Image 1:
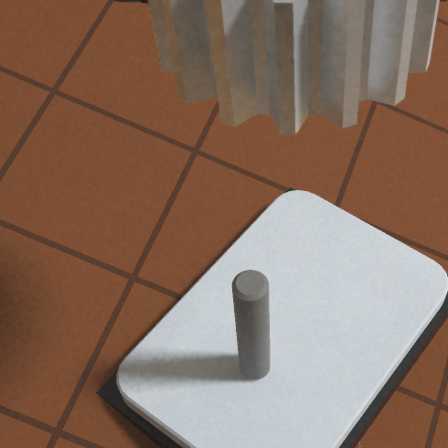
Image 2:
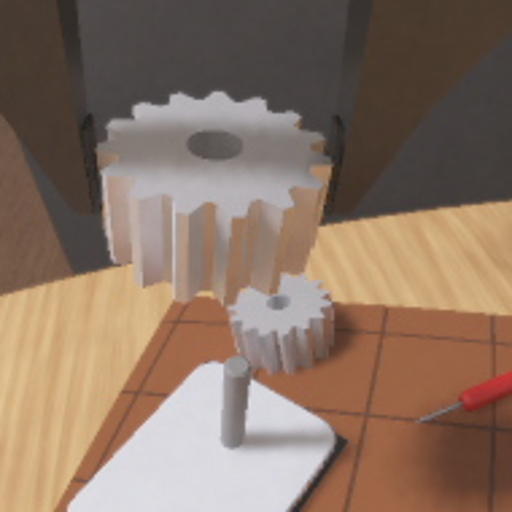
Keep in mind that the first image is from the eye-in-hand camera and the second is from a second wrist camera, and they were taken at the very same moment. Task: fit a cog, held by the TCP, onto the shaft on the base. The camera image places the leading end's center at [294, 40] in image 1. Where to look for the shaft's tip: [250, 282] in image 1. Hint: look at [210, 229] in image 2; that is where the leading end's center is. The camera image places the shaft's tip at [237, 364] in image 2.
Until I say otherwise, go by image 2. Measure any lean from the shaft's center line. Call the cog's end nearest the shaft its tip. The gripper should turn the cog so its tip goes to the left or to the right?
So the tip goes to the right.
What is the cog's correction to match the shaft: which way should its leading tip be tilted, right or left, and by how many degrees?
Right, 2 degrees
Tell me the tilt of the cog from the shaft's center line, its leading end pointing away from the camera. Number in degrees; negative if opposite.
3
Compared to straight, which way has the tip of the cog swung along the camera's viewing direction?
Away from the camera
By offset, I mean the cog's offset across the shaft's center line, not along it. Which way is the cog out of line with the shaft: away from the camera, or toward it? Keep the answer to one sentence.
It is out of line toward the camera.
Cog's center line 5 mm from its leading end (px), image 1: [293, 16]
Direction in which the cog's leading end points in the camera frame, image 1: [0.05, 0.58, 0.81]
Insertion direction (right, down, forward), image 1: [0.02, 0.55, 0.84]
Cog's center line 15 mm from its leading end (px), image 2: [213, 177]
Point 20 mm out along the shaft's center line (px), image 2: [241, 321]
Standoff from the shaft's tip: 62.9 mm
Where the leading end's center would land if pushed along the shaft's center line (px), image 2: [208, 391]
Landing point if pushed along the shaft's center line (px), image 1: [289, 246]
